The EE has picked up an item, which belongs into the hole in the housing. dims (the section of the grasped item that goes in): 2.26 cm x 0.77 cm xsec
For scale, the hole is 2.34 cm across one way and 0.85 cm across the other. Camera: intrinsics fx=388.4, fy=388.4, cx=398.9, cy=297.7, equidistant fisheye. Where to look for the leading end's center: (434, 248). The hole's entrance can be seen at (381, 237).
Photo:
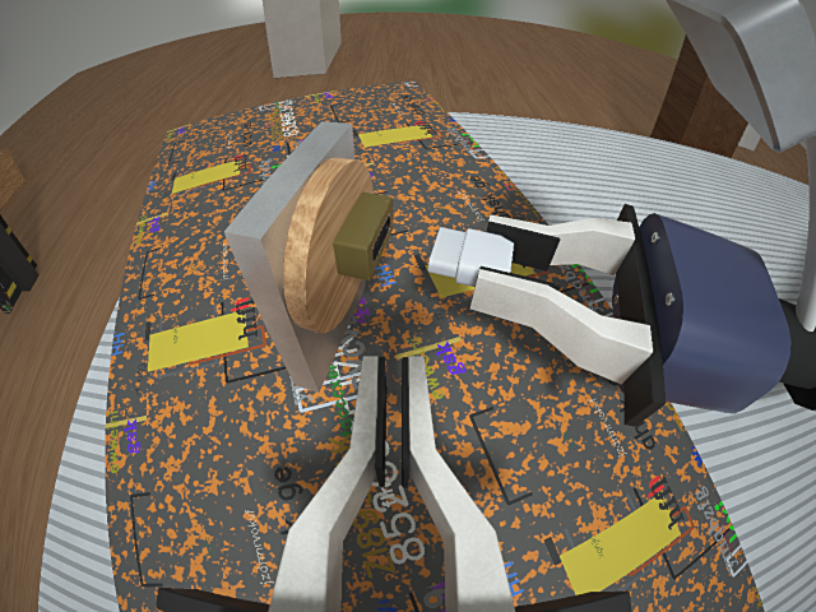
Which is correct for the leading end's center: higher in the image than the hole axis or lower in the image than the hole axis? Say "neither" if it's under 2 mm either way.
neither
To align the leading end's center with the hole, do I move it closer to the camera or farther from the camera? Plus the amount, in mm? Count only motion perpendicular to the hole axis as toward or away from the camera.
Hard to tell from this view: somewhere between 4.0 mm closer and 6.0 mm farther. I'd look again from closer, or from another side.
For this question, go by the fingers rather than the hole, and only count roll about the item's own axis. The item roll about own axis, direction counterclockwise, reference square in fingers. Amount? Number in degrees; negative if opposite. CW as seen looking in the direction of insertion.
0.0
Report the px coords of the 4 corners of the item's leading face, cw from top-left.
(440, 224), (439, 237), (427, 274), (428, 261)
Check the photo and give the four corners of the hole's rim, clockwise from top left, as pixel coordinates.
(389, 213), (389, 227), (373, 263), (372, 249)
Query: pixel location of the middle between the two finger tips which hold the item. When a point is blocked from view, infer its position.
(480, 260)
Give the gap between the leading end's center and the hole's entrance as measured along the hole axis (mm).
22.8
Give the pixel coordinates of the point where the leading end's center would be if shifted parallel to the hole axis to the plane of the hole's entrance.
(381, 237)
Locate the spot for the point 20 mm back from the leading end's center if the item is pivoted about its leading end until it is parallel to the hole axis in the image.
(481, 259)
